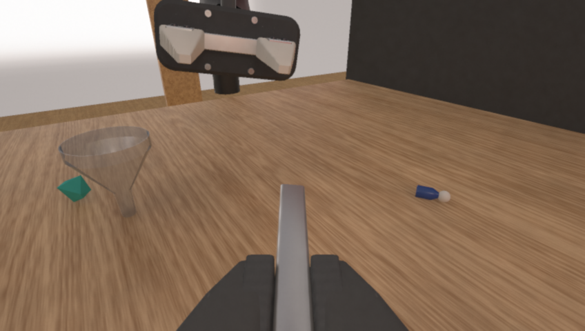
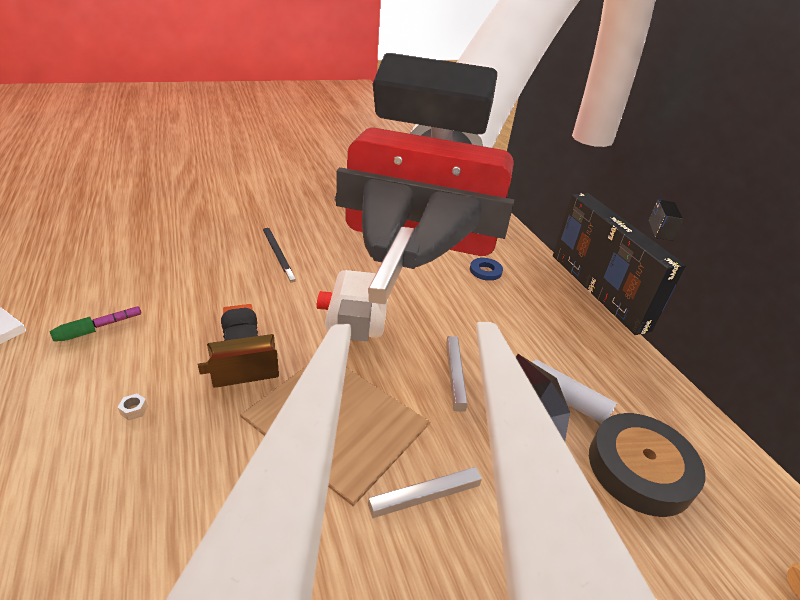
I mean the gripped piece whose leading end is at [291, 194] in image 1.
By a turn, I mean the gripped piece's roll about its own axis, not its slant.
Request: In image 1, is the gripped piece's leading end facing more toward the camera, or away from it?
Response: Away
